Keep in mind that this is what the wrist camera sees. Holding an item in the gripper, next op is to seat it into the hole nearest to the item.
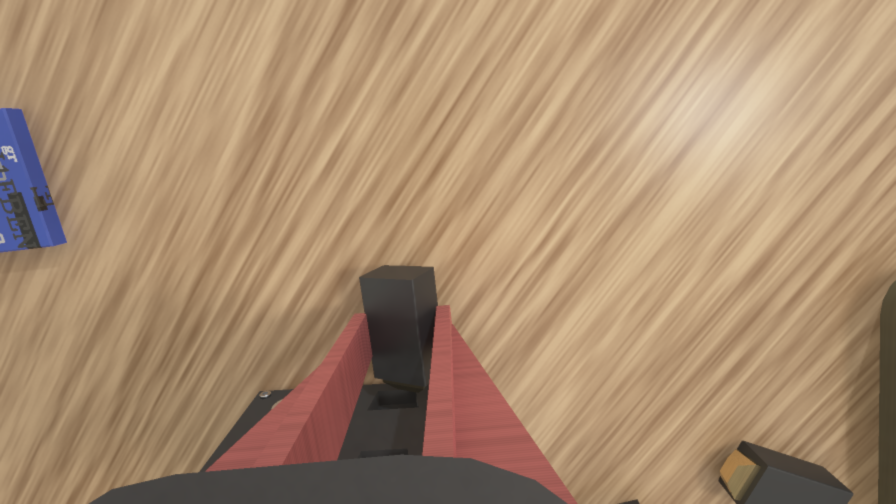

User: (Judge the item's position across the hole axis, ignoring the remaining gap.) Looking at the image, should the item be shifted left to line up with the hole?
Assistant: Yes
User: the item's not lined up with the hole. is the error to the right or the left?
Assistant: to the right
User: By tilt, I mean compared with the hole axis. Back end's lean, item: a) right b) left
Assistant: b
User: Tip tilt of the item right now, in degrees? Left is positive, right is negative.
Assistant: -1.6°
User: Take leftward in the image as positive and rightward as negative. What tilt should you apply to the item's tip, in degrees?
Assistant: 1.6°
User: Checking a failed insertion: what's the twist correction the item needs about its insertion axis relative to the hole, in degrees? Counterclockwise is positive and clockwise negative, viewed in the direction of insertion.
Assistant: 26.0°
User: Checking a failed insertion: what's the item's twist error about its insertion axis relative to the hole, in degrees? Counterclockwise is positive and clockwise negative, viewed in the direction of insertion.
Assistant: -26.0°
